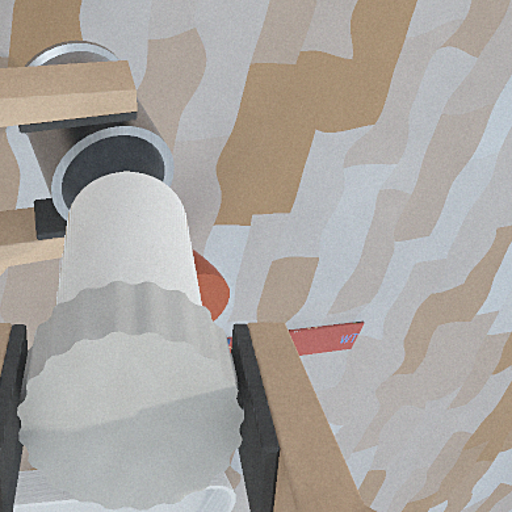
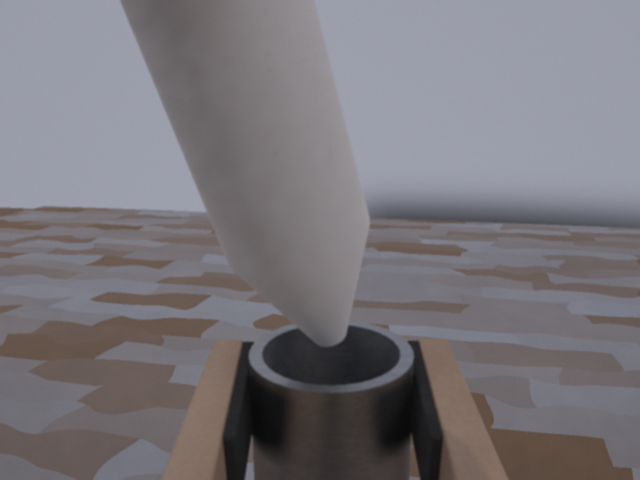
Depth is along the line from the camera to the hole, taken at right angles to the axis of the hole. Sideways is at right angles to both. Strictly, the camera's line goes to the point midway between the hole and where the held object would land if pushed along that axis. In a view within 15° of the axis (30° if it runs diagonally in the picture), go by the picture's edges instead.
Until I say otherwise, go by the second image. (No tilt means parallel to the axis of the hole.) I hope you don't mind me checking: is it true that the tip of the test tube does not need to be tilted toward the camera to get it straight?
No

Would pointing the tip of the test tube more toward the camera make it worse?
No

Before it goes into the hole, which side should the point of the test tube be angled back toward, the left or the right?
It should be angled back toward the left.

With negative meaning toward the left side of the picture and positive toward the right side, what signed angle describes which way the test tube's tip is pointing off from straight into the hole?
+14.1°

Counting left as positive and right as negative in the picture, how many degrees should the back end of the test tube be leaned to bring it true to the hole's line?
-14.1°

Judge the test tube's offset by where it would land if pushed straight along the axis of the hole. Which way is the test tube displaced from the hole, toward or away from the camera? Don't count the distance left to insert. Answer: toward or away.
away

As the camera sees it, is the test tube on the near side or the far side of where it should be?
the far side

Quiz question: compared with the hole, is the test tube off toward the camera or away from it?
Away from it
